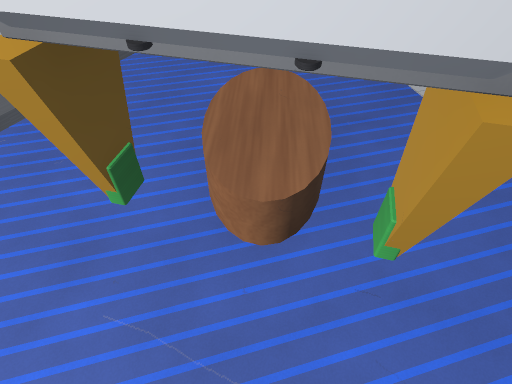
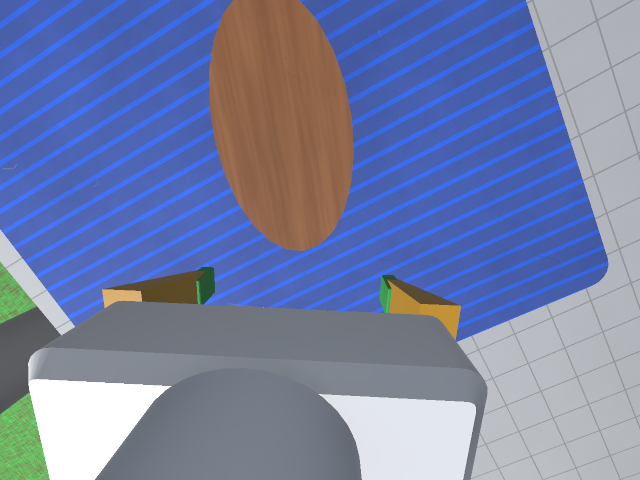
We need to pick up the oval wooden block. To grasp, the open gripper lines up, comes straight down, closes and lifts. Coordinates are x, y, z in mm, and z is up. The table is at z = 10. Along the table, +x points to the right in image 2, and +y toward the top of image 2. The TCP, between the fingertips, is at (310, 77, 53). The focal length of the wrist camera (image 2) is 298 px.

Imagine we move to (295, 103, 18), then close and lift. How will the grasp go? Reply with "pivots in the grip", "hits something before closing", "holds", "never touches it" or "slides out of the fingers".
slides out of the fingers

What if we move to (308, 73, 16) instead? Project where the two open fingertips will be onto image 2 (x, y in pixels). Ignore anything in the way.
(232, 265) and (368, 271)

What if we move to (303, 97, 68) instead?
(186, 252) and (373, 260)

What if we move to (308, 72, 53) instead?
(213, 287) and (378, 295)
